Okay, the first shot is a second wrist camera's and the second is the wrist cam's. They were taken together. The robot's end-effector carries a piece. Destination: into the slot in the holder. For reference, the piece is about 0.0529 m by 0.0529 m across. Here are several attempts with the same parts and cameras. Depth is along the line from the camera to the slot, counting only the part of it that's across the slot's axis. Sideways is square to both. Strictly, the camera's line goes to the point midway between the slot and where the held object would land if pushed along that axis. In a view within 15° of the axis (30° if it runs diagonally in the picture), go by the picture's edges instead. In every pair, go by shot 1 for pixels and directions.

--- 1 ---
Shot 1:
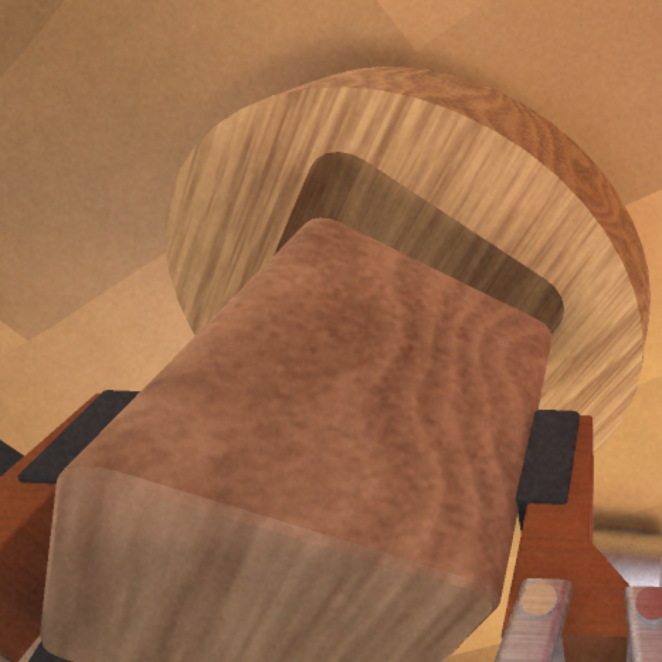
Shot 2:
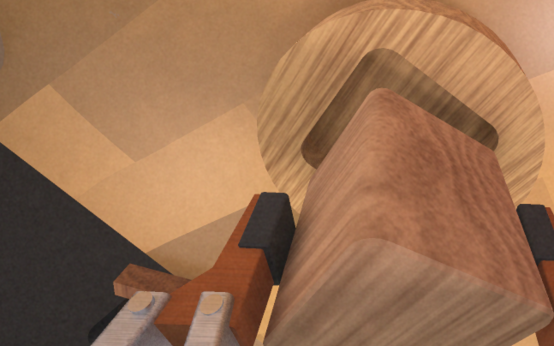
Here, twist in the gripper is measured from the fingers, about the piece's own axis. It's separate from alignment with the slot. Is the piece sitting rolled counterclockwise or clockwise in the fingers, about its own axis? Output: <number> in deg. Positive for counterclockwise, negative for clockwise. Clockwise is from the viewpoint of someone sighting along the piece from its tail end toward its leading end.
-31
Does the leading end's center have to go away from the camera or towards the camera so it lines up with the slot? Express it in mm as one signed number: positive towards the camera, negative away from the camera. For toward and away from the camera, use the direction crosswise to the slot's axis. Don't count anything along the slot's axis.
2.1
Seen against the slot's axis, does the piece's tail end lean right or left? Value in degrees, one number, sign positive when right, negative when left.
7
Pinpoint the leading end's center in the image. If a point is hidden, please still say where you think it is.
(401, 355)
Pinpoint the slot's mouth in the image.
(403, 315)
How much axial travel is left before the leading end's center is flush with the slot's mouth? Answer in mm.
8.9 mm

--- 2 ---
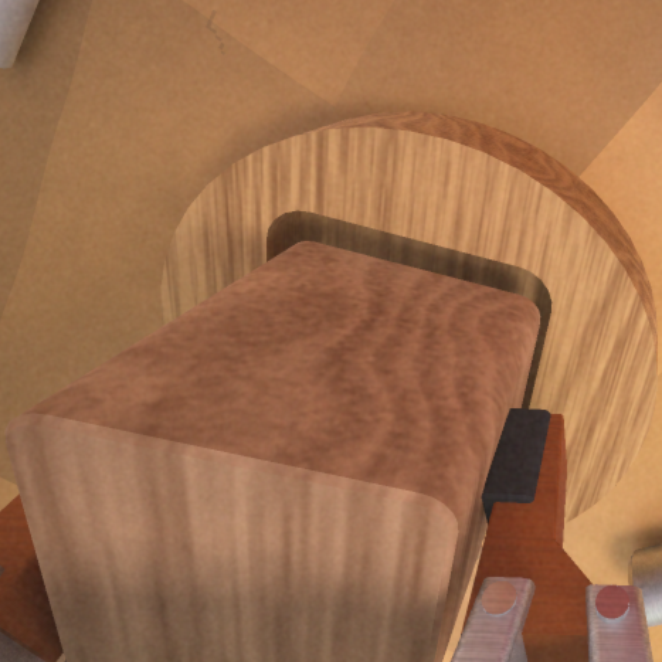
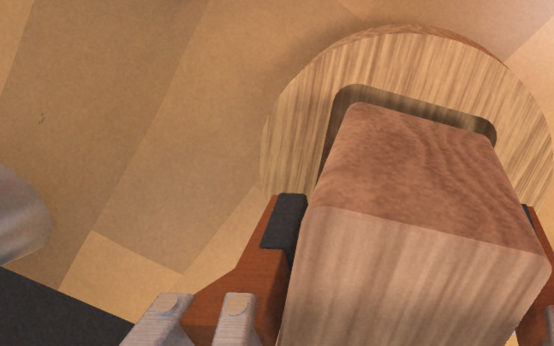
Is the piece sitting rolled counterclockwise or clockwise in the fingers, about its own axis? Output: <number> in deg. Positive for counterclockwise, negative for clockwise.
-13
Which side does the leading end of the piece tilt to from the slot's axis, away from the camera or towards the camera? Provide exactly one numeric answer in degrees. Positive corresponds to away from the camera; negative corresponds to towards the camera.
0
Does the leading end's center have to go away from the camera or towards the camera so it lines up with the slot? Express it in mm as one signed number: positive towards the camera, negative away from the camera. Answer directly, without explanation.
1.0
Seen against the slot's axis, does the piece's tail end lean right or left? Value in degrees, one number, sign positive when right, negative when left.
0
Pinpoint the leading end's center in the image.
(409, 370)
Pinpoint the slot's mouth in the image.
(404, 359)
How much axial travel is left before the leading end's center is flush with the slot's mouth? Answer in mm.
1.1 mm

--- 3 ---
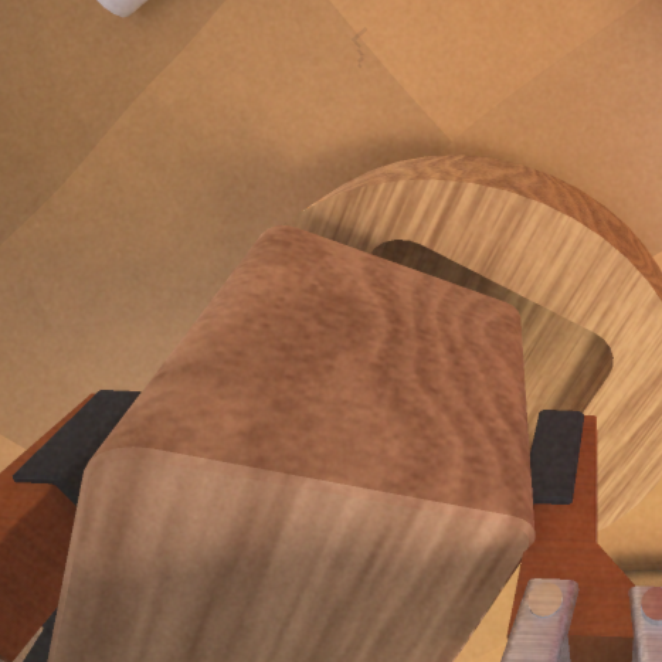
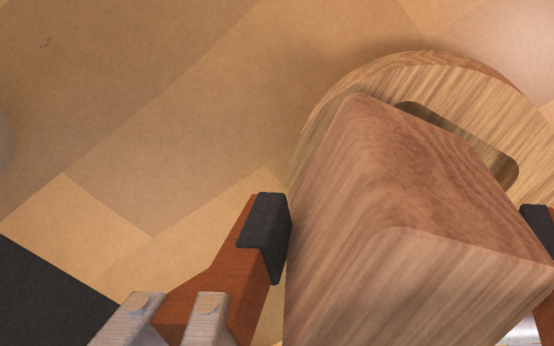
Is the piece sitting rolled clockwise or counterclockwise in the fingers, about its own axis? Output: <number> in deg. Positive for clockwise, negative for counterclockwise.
28
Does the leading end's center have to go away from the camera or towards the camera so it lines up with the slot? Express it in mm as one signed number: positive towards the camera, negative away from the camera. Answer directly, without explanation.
0.0
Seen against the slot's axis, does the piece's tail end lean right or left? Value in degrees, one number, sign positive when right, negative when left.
11
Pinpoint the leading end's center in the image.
(370, 361)
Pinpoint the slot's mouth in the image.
(458, 385)
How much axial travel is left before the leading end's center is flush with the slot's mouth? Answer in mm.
5.6 mm
